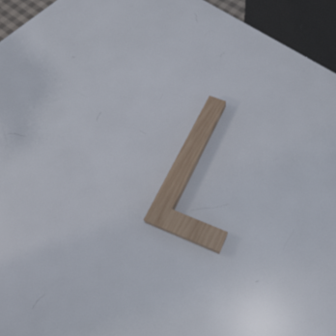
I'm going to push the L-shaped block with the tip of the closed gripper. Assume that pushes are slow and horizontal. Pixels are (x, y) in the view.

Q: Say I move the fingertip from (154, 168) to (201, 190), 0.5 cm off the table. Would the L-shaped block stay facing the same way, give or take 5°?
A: No
